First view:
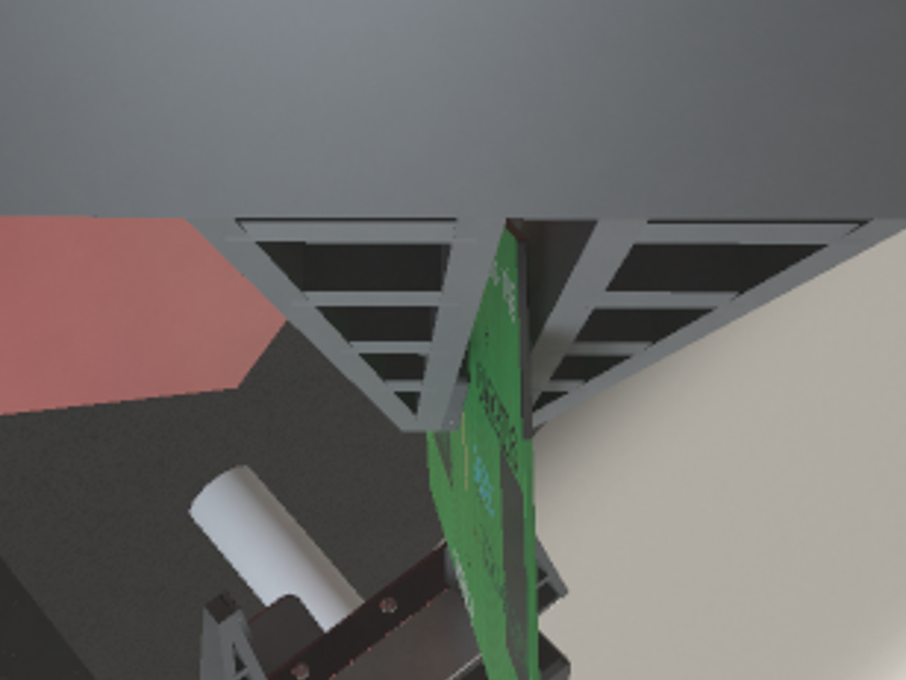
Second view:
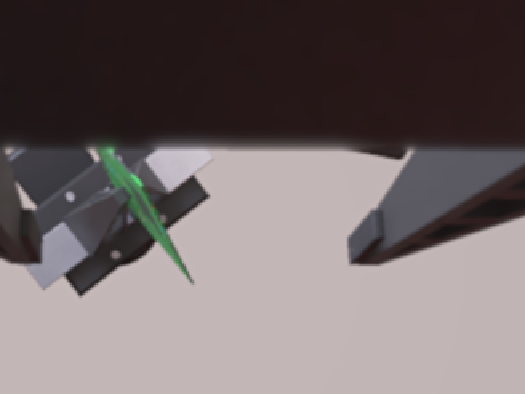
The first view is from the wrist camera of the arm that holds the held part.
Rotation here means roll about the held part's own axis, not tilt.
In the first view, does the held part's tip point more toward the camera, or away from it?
away
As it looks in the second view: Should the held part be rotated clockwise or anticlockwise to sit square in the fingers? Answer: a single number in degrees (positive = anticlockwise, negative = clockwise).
3.9
